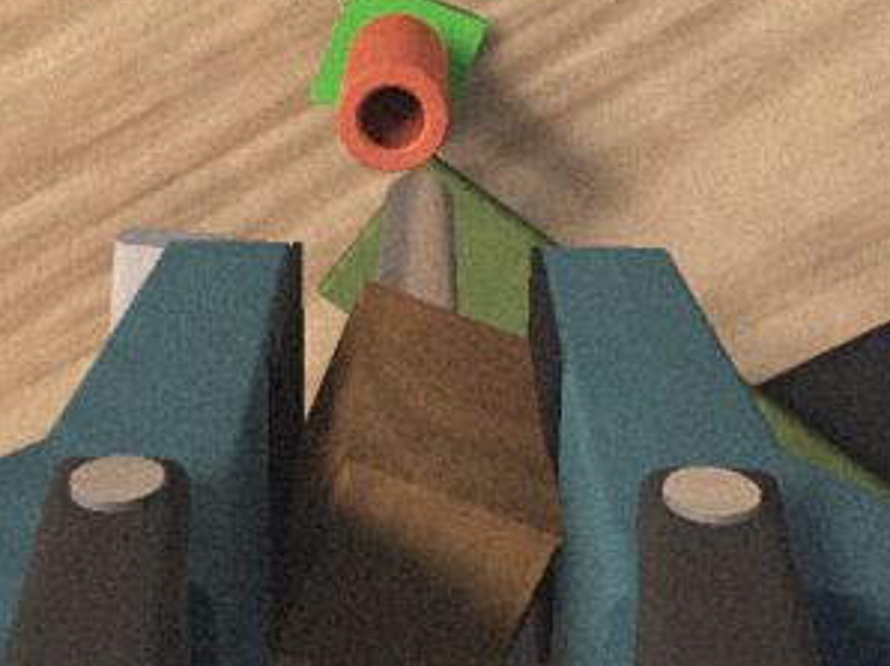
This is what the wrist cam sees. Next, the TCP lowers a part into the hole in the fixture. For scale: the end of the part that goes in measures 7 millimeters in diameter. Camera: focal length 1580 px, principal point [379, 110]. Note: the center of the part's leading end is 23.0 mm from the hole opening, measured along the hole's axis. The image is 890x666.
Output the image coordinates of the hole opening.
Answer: [392, 119]
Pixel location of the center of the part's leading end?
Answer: [418, 205]
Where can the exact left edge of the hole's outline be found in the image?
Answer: [360, 118]
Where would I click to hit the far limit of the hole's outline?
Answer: [391, 151]
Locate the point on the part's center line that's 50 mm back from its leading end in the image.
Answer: [414, 442]
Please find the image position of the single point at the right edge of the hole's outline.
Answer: [425, 121]
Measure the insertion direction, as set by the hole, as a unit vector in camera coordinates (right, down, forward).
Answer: [0.03, -0.27, 0.96]
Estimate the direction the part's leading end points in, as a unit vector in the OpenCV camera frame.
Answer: [0.03, -0.27, 0.96]
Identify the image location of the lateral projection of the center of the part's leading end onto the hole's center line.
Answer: [387, 183]
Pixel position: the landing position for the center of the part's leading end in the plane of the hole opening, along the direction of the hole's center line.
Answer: [419, 139]
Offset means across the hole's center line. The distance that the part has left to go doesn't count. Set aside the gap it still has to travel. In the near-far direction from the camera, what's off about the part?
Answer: It's too far from the camera.
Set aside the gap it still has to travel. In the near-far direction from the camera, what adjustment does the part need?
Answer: Move it nearer the camera.
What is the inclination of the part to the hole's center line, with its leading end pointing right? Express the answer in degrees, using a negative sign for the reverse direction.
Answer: 0
